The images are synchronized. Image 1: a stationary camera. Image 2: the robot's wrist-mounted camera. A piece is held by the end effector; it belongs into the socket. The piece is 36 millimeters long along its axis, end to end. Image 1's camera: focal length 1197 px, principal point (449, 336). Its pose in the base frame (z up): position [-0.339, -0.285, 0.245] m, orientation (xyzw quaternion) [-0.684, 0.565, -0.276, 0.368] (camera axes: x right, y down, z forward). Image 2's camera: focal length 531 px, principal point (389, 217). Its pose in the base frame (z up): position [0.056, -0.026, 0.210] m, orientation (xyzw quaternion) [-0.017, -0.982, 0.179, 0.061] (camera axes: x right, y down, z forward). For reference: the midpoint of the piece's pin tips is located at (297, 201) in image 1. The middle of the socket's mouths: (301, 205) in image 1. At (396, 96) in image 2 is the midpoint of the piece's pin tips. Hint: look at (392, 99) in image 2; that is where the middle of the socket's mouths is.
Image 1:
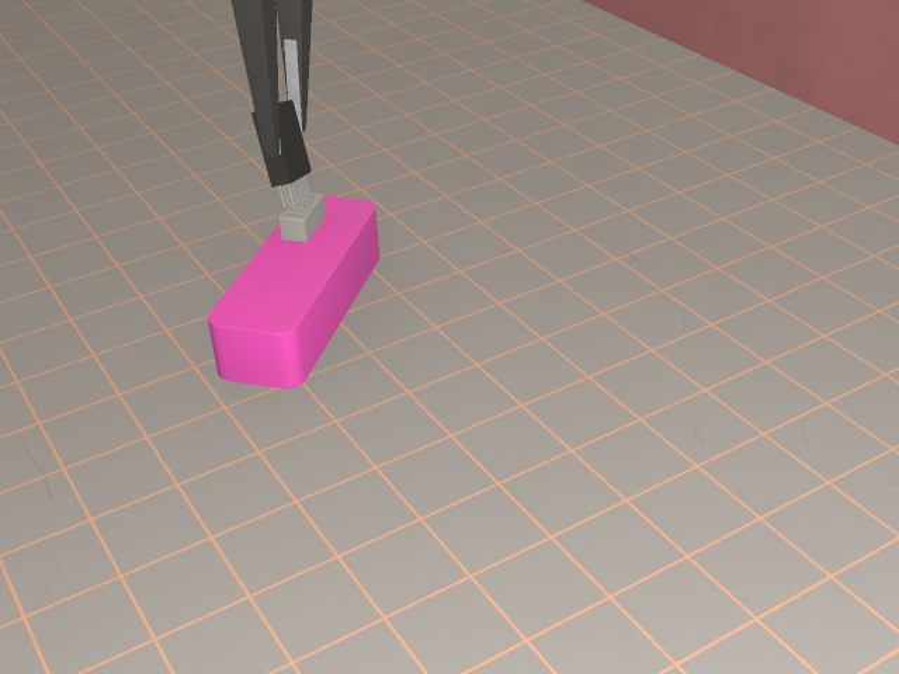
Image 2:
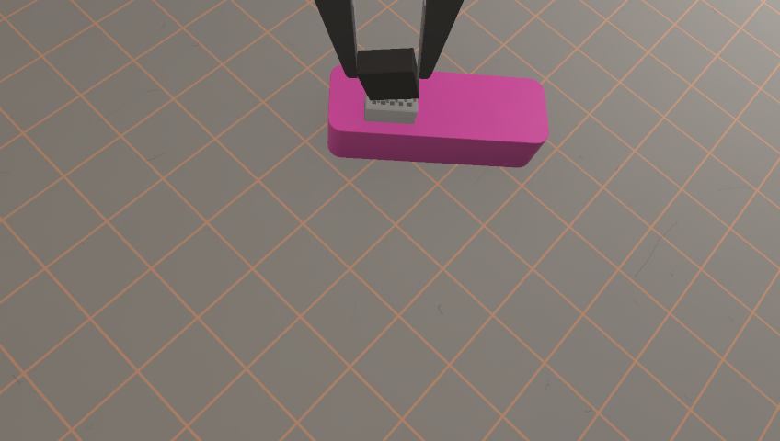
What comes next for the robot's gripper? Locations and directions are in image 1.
Swing the piece's upper end 8° to the right and 19° toward the viewer, pivoting on its tip. Shift the piece 1.0 mm to the right and 1.3 mm away from the viewer. Then push it straight in.
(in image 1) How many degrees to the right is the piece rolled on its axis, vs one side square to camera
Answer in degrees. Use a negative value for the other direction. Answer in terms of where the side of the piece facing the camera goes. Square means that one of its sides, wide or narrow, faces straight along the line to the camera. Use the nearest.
-27
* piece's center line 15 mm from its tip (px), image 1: (287, 161)
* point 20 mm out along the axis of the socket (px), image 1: (295, 156)
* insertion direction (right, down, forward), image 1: [0.04, 0.82, 0.58]
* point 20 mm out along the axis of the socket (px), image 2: (398, 67)
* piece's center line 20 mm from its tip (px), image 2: (390, 78)
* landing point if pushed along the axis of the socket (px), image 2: (396, 100)
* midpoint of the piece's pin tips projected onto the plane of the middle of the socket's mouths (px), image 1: (298, 207)
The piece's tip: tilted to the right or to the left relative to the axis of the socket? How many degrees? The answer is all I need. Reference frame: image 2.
10° right
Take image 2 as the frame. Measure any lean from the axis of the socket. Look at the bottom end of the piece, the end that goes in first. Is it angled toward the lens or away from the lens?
away
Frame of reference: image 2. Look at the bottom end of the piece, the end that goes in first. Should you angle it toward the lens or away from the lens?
toward
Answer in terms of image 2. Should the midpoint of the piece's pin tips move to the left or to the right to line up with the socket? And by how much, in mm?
1.7 mm left
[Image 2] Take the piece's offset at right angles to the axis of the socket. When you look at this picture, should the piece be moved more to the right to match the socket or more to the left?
left
